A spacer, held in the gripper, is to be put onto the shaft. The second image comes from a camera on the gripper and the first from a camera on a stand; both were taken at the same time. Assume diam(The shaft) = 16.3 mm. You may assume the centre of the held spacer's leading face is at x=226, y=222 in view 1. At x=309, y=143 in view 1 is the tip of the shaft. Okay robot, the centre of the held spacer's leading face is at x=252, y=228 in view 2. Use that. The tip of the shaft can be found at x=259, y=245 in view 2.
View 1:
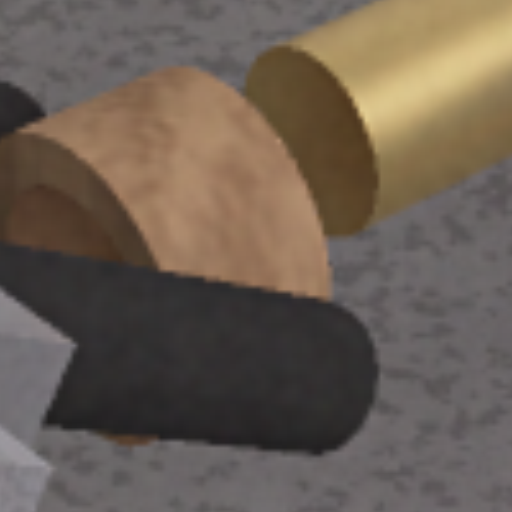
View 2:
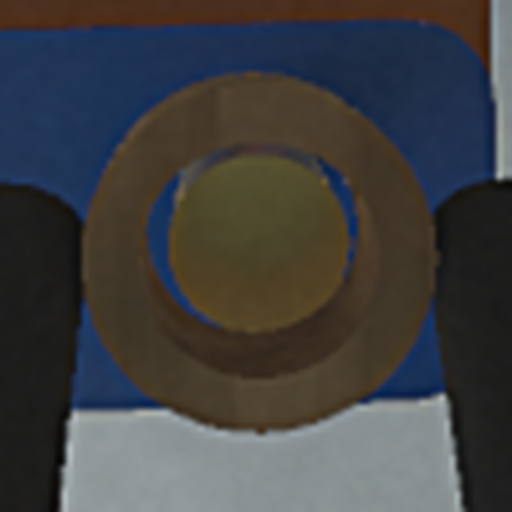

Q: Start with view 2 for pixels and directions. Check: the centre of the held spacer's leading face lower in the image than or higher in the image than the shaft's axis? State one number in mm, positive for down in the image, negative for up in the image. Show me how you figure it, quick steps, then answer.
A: Leading end at x=252, y=228, shaft at x=259, y=245
Gap along the axis ≈ 9.5 mm
Pushed straight on, it lands at x=250, y=211
Its miss has a component of 34.0 px up in the image
Scale that way ≈ 11.04 px/mm
Offset = 34.0 / 11.04 = 3.1 mm
Answer: -3.1
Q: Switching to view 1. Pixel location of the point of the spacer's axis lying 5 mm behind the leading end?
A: x=178, y=244
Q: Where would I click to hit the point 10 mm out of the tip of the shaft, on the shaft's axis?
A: x=216, y=187
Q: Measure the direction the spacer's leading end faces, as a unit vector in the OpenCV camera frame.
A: [0.73, -0.46, 0.51]
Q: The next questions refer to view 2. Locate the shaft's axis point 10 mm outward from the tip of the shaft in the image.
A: x=262, y=266
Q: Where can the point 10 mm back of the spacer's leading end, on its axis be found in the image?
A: x=257, y=249
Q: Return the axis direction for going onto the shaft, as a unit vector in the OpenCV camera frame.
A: [-0.02, -0.15, 0.99]
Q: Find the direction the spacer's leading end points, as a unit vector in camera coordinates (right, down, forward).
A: [-0.04, -0.14, 0.99]
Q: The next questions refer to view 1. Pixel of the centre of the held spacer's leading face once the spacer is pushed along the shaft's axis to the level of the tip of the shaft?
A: x=313, y=179
